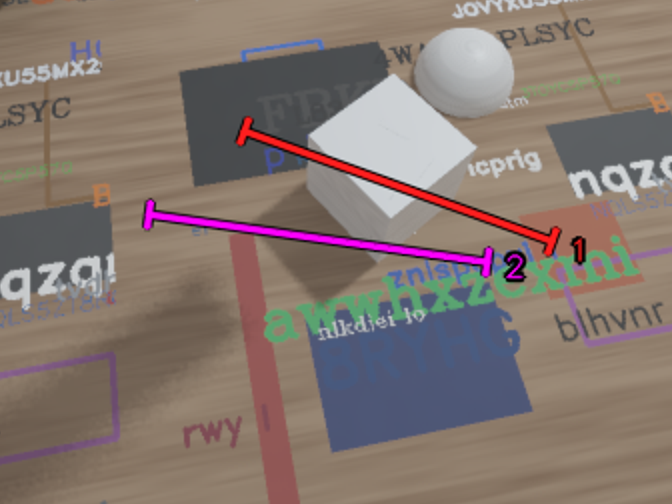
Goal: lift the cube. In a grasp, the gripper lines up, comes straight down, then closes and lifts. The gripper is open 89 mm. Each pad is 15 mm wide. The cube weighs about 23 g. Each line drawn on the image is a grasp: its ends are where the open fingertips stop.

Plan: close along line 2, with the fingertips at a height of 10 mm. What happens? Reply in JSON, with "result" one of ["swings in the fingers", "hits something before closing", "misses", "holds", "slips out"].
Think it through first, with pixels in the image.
Open fingertips: (149, 214) and (487, 262)
Way in: clear.
The fingers overlap it by 20 mm from their tips.
They meet a corner or a slope.
That's too steep for friction to hold.
Answer: {"result": "slips out"}
